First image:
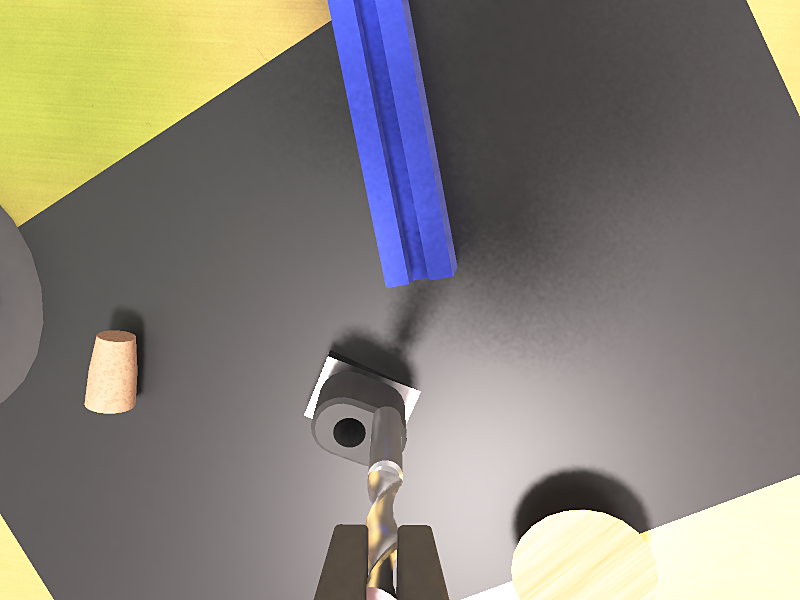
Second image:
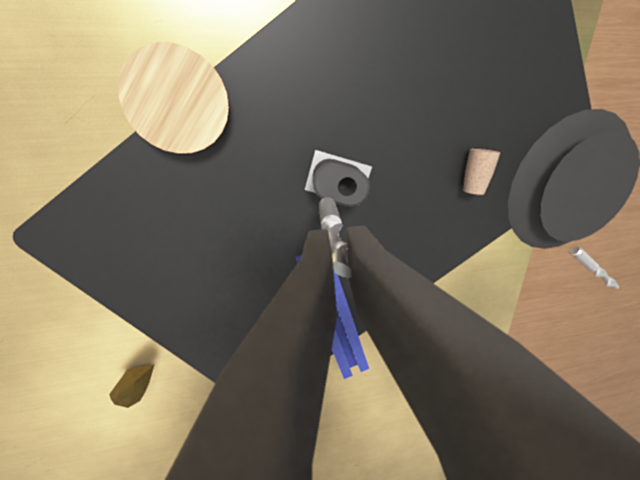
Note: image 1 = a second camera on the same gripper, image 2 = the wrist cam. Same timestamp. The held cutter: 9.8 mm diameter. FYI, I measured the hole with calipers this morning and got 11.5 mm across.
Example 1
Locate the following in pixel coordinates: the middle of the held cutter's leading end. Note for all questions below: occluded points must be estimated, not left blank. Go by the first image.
[386, 418]
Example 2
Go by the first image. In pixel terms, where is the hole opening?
[349, 432]
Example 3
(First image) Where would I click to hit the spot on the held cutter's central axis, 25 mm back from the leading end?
[385, 455]
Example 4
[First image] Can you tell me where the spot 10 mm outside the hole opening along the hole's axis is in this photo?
[347, 446]
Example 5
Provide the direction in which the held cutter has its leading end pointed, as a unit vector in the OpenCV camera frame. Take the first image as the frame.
[-0.01, -0.25, 0.97]
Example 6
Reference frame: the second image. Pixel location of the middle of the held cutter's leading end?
[327, 205]
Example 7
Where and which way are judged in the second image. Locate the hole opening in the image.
[347, 186]
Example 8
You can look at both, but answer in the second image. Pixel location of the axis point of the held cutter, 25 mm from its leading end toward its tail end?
[329, 217]
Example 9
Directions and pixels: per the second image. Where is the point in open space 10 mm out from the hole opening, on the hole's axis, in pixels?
[349, 190]
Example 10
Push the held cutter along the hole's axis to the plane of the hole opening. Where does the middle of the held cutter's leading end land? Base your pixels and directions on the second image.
[326, 202]
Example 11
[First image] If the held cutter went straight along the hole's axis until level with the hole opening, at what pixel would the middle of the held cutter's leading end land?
[386, 411]
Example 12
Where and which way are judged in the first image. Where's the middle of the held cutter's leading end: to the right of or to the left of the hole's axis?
right
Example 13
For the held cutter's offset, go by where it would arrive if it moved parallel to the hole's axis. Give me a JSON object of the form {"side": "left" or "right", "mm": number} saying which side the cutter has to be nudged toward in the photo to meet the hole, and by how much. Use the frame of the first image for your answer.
{"side": "left", "mm": 12.5}
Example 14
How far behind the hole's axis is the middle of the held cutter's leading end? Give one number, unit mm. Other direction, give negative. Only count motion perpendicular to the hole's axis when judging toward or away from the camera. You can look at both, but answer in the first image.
-9.3
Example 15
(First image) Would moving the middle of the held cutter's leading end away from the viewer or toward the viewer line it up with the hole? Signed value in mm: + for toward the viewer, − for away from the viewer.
-9.3
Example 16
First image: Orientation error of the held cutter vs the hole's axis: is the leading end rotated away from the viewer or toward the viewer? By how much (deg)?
away, 1 deg
